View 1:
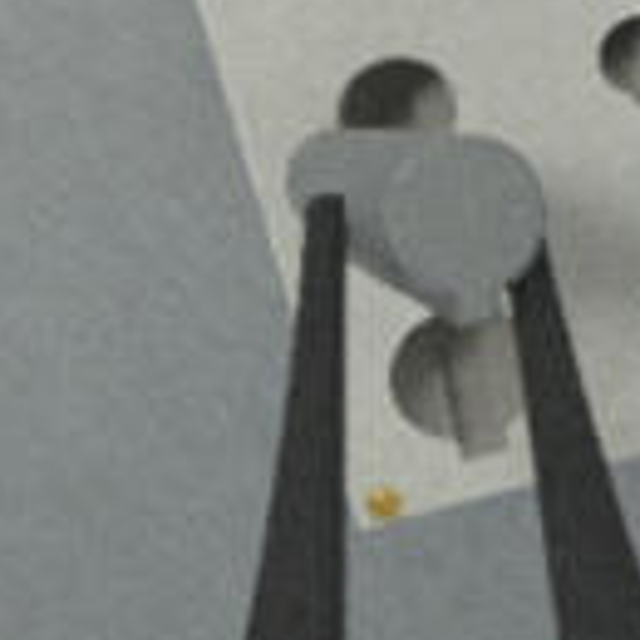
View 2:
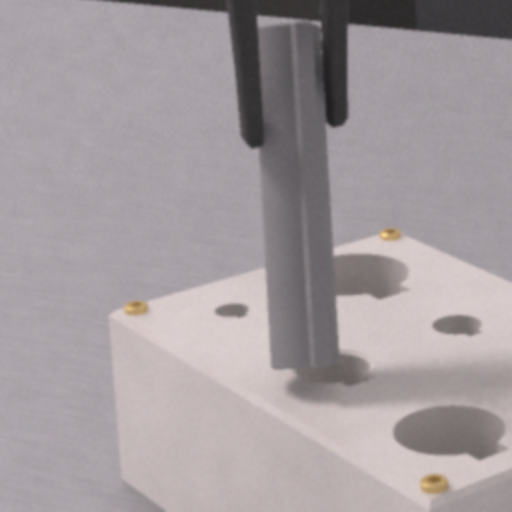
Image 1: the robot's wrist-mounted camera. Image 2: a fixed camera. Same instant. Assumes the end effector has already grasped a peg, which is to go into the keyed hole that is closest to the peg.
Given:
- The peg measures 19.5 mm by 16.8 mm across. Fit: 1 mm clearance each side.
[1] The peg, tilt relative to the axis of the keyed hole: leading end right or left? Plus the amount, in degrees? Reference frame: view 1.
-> 10° left
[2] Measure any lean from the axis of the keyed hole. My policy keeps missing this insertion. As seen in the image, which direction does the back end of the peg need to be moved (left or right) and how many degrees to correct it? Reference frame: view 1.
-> Left, 10 degrees
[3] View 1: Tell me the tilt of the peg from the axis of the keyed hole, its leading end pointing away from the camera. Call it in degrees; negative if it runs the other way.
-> +19
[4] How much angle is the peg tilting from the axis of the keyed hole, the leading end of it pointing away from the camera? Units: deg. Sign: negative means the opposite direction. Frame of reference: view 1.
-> +19
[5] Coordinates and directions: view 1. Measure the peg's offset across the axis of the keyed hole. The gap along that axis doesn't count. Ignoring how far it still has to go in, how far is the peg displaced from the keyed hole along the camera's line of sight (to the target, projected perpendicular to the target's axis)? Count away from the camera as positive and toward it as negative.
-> +6.5 mm
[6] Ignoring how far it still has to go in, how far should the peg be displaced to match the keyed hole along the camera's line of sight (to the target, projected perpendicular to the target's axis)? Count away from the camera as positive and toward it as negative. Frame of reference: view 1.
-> -6.5 mm
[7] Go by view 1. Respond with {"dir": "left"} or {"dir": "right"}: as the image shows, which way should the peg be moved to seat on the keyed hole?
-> {"dir": "right"}
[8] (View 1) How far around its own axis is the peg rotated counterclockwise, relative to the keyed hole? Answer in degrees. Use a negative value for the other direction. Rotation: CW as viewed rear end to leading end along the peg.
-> -9
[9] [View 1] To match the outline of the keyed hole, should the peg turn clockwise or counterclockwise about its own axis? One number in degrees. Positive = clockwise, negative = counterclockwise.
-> -9
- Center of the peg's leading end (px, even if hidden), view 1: (338, 181)
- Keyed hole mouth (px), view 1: (398, 117)
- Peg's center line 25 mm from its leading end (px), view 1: (367, 189)
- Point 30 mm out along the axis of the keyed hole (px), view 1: (418, 195)
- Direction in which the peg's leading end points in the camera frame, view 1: [-0.21, -0.03, 0.98]
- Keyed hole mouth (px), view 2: (332, 365)
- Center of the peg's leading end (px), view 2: (305, 366)
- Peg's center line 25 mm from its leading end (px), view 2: (299, 263)
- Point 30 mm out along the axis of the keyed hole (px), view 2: (327, 253)
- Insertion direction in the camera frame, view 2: [0.02, 0.96, 0.27]
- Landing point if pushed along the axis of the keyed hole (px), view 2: (306, 385)
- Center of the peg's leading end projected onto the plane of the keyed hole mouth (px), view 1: (337, 169)
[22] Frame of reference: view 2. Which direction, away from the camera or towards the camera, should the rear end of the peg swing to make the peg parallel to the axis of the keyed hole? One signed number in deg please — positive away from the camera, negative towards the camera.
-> -22
